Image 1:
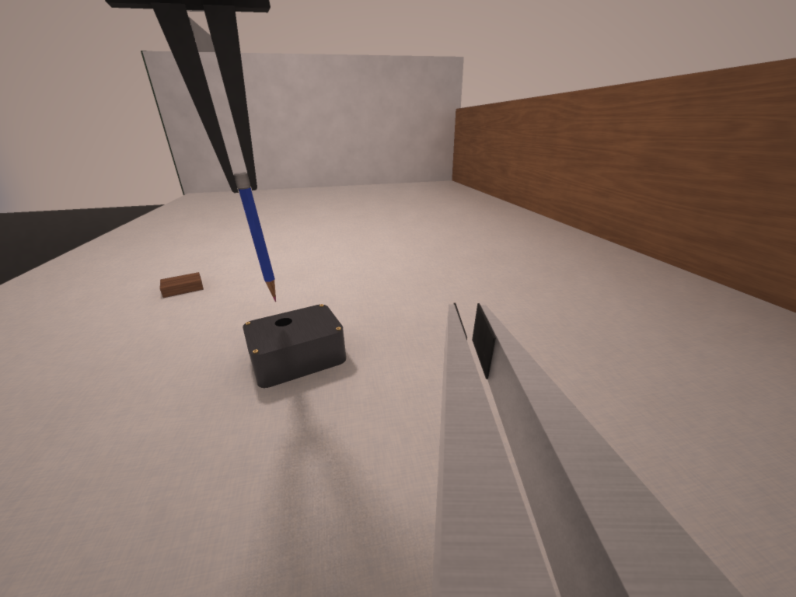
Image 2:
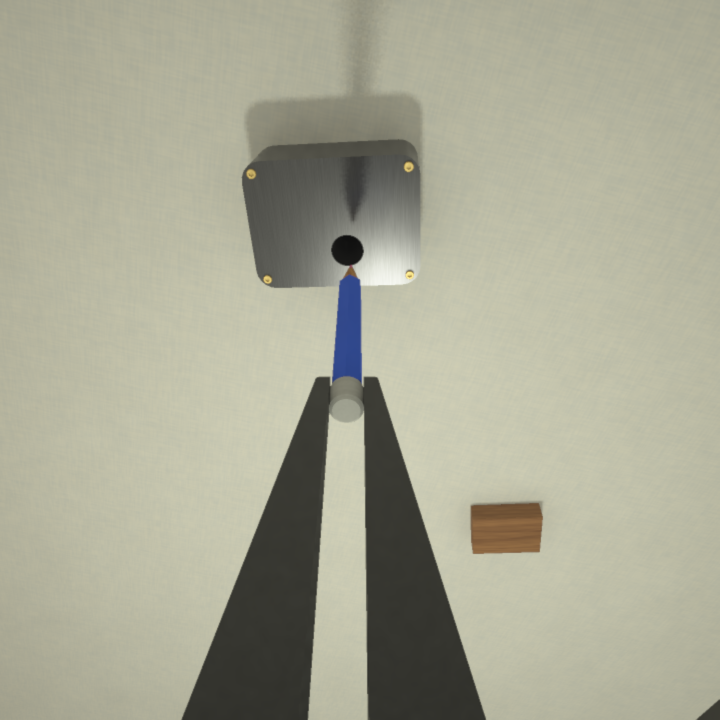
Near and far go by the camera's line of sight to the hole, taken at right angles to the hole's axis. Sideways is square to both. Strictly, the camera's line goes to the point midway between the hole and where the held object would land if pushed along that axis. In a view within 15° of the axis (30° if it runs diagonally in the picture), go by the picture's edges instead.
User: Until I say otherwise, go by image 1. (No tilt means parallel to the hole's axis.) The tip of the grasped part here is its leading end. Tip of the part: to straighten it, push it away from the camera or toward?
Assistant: Toward
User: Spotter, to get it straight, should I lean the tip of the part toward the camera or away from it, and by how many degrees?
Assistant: Toward the camera, 2°
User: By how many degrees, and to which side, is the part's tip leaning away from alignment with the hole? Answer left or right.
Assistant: 3 degrees, right
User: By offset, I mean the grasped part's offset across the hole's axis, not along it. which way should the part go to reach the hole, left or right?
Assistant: right
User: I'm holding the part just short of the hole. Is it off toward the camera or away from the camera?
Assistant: It's off toward the camera.
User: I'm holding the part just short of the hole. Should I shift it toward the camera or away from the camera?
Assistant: I should shift it away from the camera.
